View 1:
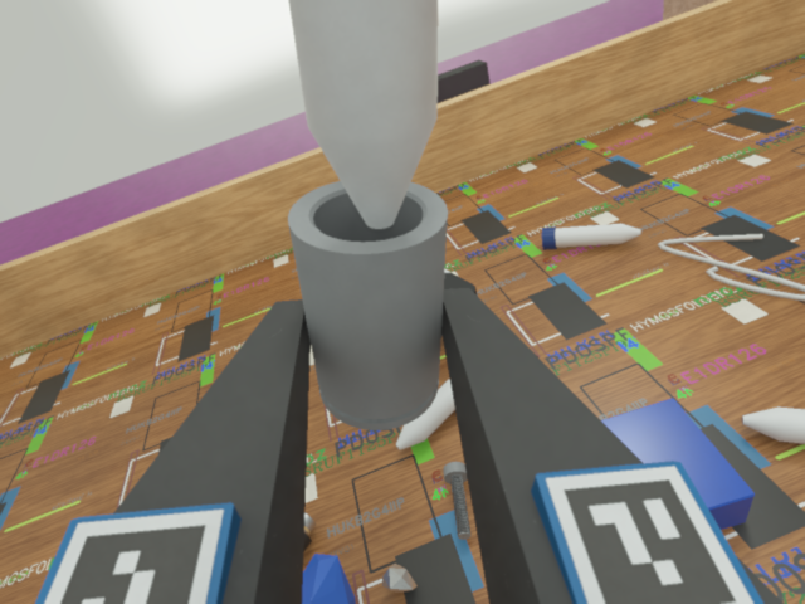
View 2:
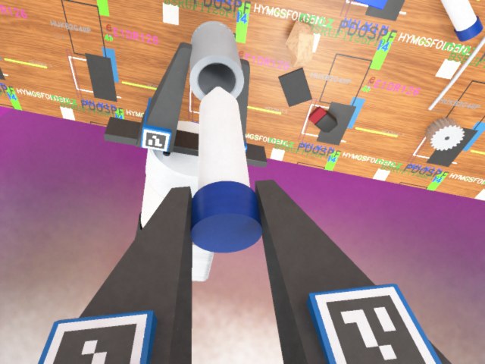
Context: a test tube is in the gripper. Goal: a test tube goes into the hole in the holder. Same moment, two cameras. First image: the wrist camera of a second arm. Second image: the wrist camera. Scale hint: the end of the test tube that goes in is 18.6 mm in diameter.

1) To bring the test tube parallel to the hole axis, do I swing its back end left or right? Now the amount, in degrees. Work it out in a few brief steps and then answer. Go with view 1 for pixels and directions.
Tip at (380, 221)
20 mm back along its center line: (370, 94)
If it were straight, that would be at (373, 94)
The difference has a component of 3.2 px left
At about 7.18 px/mm, that's 3.2 / 7.18 = 0.4 mm
Its back end leans asin(0.4 / 20) = 1° that way, so its tip points right
Answer: 1° right
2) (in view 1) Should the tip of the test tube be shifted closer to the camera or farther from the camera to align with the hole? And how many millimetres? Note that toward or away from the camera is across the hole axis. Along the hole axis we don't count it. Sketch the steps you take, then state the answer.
View 1: tip at (380, 221), hole at (368, 210)
View 2: tip at (218, 90), hole at (217, 82)
Let g be the gap along the axis, d the offset away from view 1's camera, and s the offset to the right in view 1
s ≈ 1.9 mm
In view 1 it looks -1.9 mm out along the axis: 0.89 g + 0.46 d - 0.01 s = -1.9
In view 2 it looks 4.3 mm out along the axis: 0.48 g - 0.82 d + 0.31 s = 4.3
Solving: g = 0.2 mm, d = -4.4 mm
Answer: 4.4 mm farther
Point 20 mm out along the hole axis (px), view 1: (360, 88)
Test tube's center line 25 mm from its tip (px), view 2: (219, 118)
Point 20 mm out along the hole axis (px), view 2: (219, 104)
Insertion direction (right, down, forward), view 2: [-0.11, -0.74, 0.66]
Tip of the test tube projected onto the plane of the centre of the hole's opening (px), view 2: (218, 90)
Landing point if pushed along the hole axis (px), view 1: (380, 223)
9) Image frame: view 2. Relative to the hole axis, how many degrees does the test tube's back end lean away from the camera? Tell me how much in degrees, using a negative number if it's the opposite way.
-1
